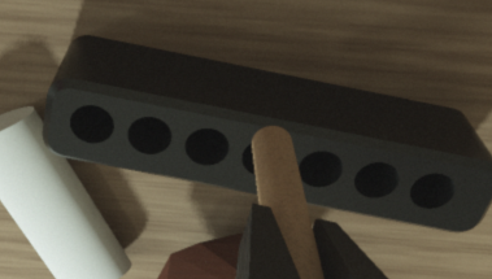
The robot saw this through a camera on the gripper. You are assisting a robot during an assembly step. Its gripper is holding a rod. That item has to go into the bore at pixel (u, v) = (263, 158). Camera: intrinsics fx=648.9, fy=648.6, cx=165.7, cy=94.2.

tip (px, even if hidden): (271, 142)
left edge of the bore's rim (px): (242, 160)
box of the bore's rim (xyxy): [241, 139, 286, 176]
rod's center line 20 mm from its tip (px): (279, 187)
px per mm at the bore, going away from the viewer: 3.1
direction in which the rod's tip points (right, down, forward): [0.06, -0.44, 0.90]
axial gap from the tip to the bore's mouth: 7.2 mm
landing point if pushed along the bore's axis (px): (269, 127)
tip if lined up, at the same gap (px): (265, 173)
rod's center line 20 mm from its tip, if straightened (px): (279, 190)
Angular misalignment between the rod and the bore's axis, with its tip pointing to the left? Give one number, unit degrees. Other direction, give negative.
1
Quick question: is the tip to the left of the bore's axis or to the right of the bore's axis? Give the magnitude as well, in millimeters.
2.5 mm right
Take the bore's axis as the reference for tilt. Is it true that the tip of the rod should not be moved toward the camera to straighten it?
No
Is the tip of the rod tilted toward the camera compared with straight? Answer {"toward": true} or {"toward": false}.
{"toward": false}
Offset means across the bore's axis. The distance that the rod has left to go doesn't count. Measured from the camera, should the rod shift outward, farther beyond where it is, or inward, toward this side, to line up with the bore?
Outward
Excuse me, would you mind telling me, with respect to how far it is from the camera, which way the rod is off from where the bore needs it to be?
Too near the camera
